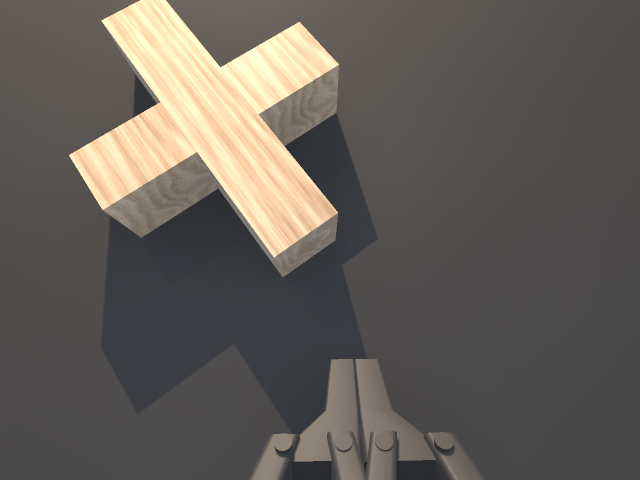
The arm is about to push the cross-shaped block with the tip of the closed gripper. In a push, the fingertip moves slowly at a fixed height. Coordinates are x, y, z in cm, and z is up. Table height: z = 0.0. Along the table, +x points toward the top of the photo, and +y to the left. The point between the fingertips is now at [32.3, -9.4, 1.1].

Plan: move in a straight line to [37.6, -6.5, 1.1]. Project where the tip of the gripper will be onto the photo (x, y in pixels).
[273, 231]

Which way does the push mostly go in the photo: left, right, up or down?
up

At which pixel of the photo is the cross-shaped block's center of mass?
[219, 131]

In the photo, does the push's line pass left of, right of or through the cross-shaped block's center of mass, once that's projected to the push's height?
Through it

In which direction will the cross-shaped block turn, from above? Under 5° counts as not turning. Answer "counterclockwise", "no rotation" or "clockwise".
no rotation

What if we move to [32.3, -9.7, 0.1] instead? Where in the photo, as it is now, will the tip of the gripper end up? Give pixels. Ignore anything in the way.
[361, 380]
